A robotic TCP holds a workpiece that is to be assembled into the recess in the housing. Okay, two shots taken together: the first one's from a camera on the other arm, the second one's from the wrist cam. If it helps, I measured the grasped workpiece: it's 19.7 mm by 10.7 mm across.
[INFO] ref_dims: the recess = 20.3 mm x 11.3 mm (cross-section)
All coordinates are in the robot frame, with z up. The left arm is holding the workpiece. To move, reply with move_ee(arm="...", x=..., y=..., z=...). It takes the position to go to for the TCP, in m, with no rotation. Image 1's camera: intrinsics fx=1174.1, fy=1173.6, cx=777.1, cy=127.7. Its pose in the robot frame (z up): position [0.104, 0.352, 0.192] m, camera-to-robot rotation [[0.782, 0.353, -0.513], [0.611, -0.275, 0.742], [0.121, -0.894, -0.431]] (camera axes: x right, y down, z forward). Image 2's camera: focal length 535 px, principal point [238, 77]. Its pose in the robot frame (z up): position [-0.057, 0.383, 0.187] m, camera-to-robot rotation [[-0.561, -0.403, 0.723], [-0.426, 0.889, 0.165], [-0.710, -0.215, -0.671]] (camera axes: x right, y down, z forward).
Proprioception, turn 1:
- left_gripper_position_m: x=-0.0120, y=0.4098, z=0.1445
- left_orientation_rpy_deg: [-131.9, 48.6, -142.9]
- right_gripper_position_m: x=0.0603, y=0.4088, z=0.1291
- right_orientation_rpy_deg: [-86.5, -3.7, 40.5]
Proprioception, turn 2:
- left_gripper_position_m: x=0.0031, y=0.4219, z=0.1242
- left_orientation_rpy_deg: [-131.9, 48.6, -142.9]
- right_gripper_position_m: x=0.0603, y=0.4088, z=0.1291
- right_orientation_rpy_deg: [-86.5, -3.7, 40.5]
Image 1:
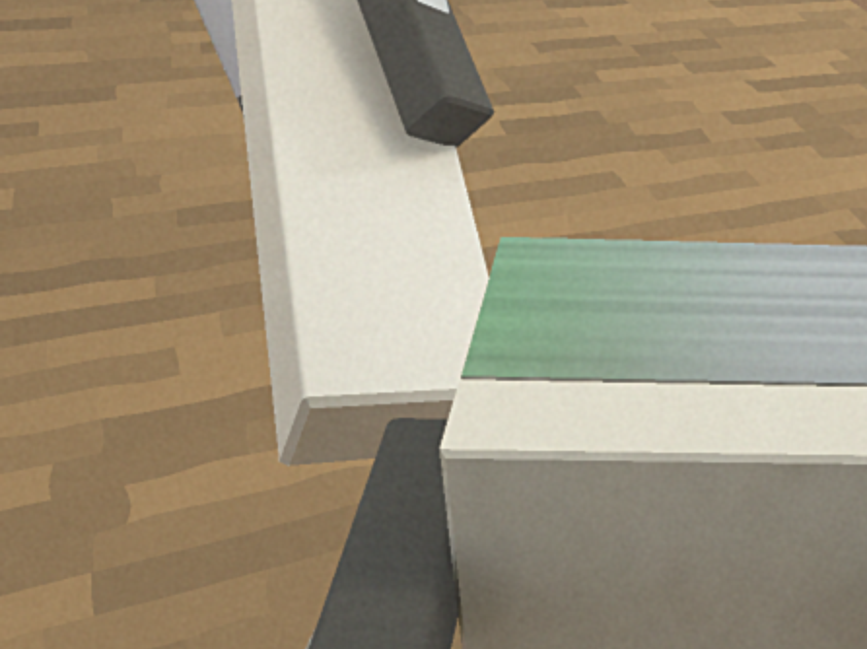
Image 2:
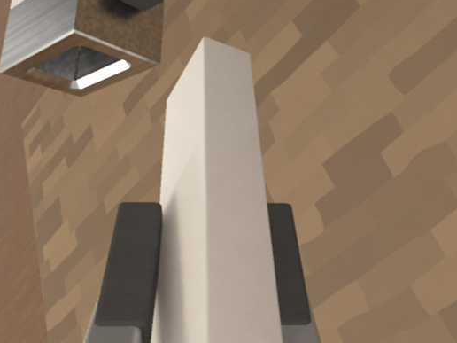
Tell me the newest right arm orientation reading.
[-86.5, -3.7, 40.5]

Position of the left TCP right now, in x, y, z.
x=0.0031, y=0.4219, z=0.1242
